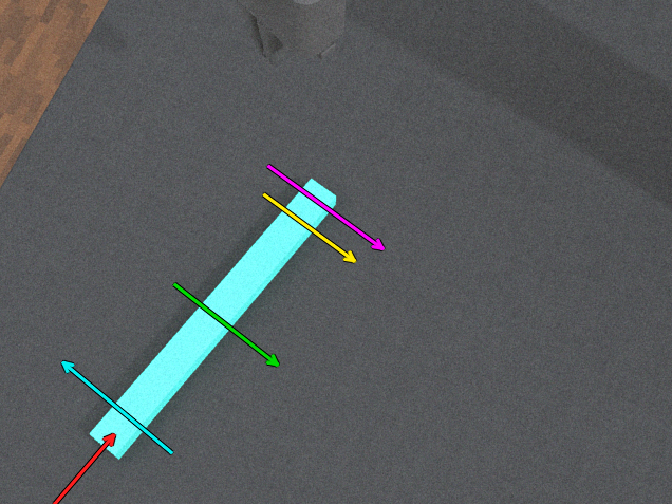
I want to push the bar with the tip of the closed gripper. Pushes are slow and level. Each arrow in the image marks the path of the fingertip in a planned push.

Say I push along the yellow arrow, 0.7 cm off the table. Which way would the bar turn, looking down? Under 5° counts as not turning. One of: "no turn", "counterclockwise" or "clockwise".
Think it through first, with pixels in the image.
The push goes from [264, 194] to [354, 260].
In the image, it goes mostly right.
The center of mass is at [219, 312].
The push's line passes above the center of mass.
Pushing right, above the center of mass, turns it clockwise.
Answer: clockwise
